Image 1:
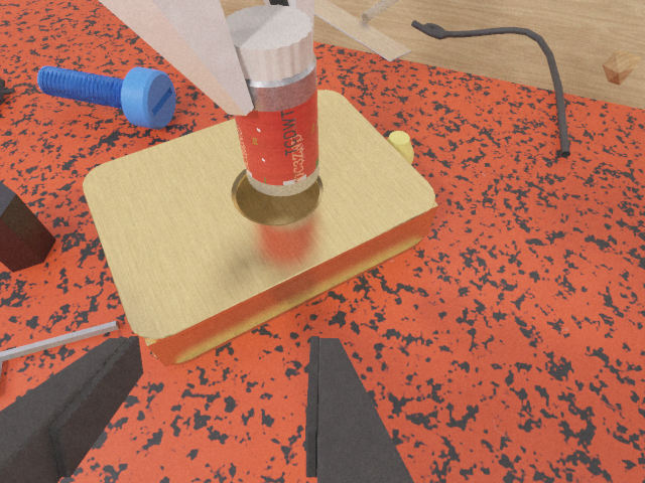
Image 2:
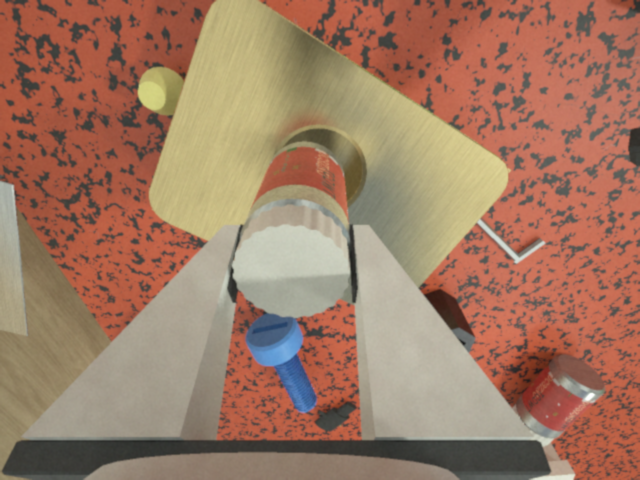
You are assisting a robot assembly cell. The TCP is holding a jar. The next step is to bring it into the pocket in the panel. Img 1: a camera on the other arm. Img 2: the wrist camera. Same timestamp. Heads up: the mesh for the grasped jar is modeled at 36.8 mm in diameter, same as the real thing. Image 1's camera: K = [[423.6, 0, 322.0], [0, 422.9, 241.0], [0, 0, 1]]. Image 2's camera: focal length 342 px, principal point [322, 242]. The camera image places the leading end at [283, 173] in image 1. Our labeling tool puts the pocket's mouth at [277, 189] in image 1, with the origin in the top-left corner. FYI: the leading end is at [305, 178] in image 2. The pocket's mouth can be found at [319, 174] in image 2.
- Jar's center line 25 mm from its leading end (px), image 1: [278, 133]
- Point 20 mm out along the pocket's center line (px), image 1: [274, 161]
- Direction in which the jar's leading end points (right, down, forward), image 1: [0.01, 0.61, 0.80]
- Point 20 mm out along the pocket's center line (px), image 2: [318, 189]
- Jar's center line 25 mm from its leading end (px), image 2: [302, 201]
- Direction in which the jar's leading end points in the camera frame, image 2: [0.02, -0.54, 0.84]
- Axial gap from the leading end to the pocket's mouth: 6.7 mm
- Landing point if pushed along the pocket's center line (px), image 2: [306, 173]
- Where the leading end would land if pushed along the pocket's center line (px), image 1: [284, 182]
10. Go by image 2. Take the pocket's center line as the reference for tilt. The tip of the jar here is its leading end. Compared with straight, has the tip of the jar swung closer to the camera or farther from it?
closer
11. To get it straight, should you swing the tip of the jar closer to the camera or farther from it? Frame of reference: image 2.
farther
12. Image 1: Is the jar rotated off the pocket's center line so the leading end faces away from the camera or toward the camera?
Toward
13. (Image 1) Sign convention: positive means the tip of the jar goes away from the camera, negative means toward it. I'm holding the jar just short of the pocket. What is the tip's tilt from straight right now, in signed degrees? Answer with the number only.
-2
